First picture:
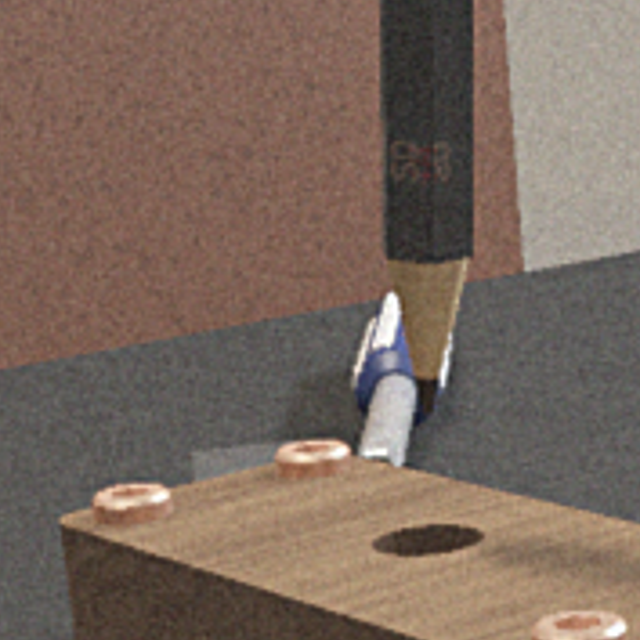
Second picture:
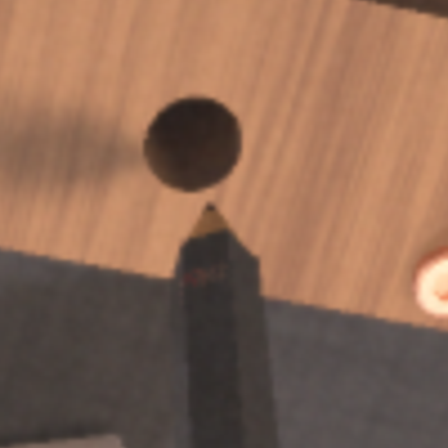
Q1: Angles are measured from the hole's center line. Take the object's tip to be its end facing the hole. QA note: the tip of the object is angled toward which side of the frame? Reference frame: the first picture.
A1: Left
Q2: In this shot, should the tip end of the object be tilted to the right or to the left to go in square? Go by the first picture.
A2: It should be tilted to the right.
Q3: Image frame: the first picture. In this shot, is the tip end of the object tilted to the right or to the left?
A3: It's tilted to the left.
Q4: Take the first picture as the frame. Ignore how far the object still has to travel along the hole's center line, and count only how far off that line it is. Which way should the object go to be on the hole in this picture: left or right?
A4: left
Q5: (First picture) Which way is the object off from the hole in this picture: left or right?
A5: right
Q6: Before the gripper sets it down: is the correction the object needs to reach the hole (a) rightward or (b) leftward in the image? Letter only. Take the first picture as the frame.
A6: b
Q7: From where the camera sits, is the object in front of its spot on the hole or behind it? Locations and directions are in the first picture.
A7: behind
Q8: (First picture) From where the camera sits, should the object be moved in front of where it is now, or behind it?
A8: in front
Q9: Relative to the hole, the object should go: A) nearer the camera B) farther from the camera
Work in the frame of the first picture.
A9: A
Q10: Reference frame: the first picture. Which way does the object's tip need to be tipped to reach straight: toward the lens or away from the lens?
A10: Toward the lens, by 6°.
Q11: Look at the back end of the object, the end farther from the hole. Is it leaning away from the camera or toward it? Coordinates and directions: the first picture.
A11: Toward it
